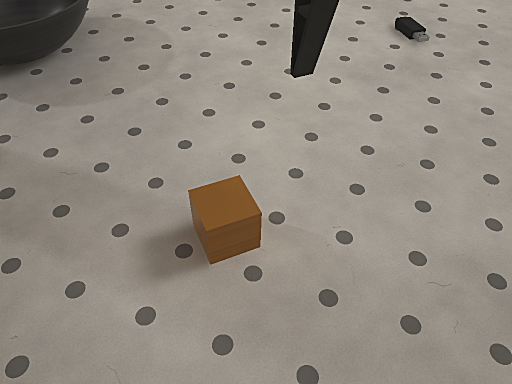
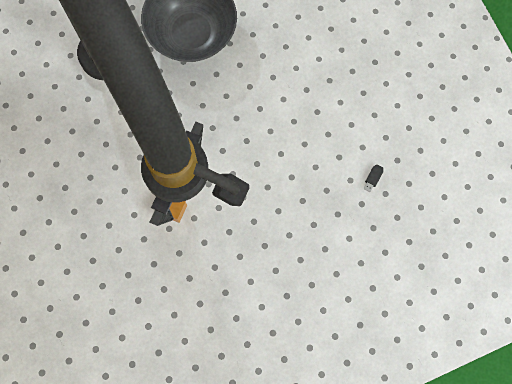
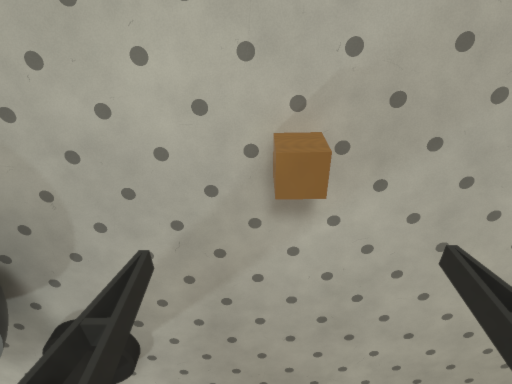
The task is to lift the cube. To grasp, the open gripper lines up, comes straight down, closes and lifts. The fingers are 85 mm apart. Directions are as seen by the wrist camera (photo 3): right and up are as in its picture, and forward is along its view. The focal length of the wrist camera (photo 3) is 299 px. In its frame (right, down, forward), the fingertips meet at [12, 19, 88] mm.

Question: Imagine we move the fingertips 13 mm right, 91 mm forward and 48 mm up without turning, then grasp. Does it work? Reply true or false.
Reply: true

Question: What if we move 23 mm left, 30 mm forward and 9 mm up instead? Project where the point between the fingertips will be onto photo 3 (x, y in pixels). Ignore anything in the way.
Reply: [226, 218]

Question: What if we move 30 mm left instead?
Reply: [194, 257]

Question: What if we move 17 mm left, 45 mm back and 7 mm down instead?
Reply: [219, 372]

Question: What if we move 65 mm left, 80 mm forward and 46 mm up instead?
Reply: [160, 143]

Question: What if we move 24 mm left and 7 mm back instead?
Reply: [209, 262]

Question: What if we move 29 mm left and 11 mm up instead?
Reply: [195, 217]

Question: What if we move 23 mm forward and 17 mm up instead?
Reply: [287, 196]

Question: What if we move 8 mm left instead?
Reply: [268, 256]
